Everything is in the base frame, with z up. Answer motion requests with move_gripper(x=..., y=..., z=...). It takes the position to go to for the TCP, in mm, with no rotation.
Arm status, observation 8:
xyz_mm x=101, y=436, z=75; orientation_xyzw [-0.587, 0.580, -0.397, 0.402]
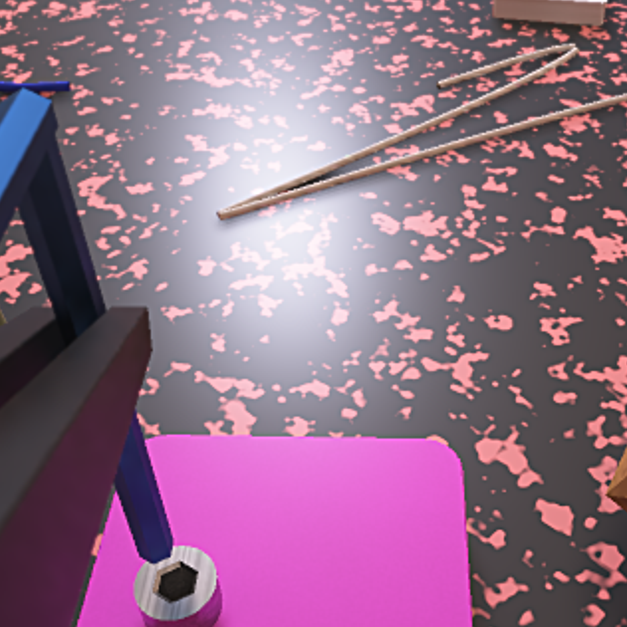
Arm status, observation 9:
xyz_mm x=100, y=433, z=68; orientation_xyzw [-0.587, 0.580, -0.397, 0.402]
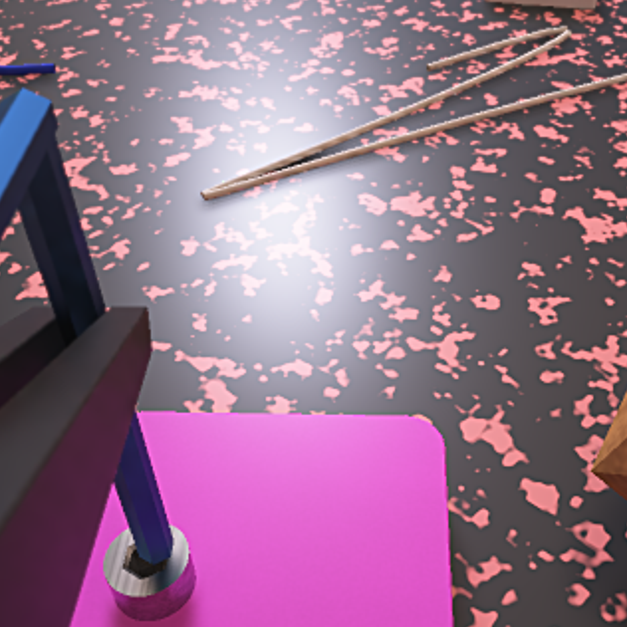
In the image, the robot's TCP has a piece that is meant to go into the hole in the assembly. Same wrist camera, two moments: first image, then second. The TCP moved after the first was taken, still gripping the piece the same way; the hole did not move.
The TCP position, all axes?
x=100, y=433, z=68

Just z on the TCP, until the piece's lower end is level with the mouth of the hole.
move_gripper(x=100, y=433, z=67)

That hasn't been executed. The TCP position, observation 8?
x=101, y=436, z=75

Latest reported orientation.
[-0.587, 0.580, -0.397, 0.402]
